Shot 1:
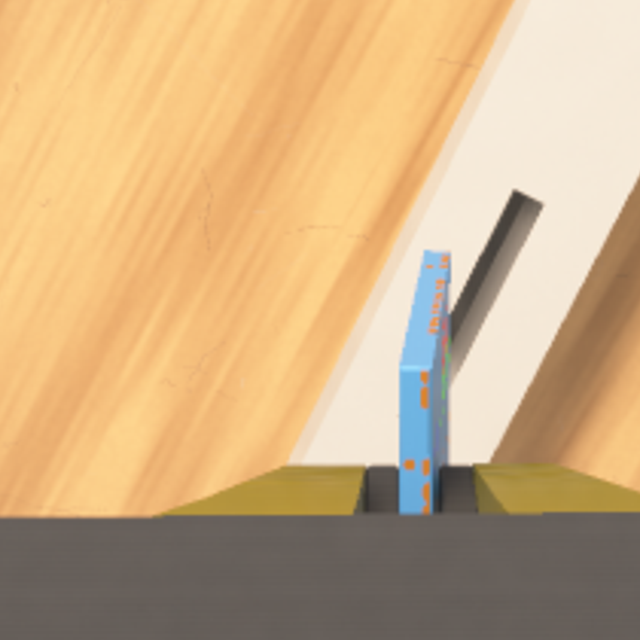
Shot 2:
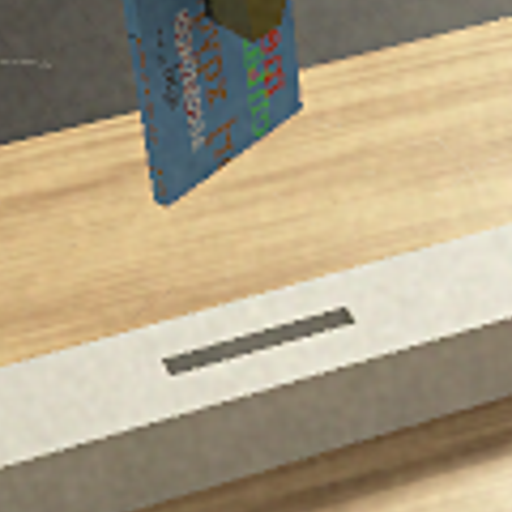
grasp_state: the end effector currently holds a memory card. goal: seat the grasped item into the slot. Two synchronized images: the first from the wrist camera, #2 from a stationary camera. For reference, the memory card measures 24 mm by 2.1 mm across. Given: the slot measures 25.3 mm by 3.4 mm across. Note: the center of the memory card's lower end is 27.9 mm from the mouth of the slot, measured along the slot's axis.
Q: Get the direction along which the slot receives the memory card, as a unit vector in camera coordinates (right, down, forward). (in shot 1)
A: [-0.02, -0.27, 0.96]
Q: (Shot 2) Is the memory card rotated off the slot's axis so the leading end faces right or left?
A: Right
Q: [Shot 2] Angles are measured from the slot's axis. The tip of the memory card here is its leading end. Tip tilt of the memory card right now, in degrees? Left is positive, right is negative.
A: -4°
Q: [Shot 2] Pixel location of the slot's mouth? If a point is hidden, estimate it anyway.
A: [259, 340]
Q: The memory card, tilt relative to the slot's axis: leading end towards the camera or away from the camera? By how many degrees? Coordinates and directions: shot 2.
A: 2° towards
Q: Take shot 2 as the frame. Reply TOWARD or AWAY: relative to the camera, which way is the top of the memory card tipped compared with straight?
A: AWAY
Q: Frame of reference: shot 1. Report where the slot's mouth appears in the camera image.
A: [470, 312]
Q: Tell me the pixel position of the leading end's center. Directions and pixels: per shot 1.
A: [437, 393]
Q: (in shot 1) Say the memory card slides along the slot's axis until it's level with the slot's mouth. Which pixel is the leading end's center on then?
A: [430, 310]
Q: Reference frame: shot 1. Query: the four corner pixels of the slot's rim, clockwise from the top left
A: [513, 188], [545, 203], [428, 431], [397, 417]
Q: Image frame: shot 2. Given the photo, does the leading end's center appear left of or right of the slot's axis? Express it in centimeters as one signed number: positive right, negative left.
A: -0.26
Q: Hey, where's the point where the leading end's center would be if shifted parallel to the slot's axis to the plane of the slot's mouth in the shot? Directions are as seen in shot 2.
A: [238, 326]
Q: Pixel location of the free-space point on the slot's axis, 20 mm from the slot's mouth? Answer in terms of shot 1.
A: [480, 369]
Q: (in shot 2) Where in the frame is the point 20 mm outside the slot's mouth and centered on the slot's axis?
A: [254, 220]
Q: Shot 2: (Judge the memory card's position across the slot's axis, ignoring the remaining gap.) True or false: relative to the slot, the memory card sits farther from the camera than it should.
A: True
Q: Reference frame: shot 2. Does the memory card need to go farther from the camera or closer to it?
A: Closer to the camera, by 2.9 mm.
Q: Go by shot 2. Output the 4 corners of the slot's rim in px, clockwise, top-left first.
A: [161, 359], [346, 306], [356, 322], [170, 376]
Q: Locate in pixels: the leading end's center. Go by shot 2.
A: [229, 155]
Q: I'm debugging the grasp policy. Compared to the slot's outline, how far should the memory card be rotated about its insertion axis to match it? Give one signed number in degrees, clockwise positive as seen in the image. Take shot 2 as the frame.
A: 26°
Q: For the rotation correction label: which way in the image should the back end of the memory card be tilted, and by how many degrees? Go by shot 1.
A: Right, 4°
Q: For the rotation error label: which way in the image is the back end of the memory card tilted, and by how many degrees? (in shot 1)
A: Left, 4°
